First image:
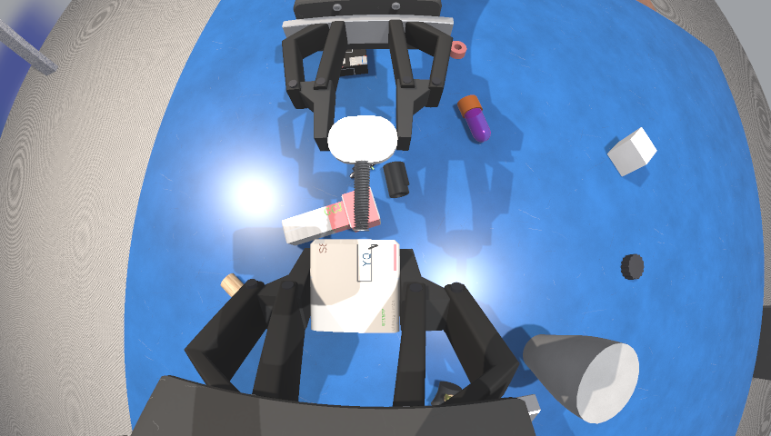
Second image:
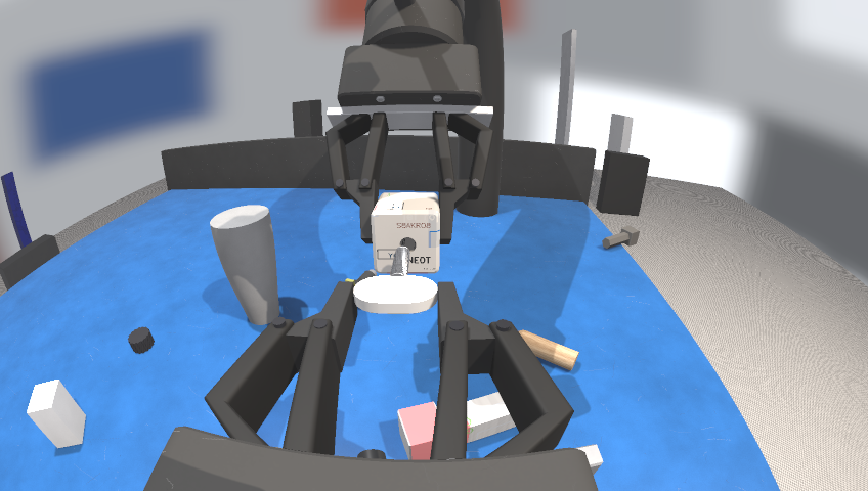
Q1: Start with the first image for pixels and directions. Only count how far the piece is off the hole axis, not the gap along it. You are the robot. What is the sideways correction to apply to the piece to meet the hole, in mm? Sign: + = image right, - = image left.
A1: -2.6 mm

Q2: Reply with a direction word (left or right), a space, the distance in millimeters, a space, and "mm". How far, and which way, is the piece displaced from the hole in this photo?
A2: right 2.6 mm

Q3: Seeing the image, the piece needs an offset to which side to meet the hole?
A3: The left

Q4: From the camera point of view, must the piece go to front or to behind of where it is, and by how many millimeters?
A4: To front, 2.0 mm

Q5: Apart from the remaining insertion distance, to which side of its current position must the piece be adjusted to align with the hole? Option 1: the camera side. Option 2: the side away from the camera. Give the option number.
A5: 1

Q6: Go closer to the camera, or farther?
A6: Closer.

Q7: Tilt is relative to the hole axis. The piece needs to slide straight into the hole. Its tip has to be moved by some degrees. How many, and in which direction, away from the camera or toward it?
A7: 3 degrees, toward the camera.
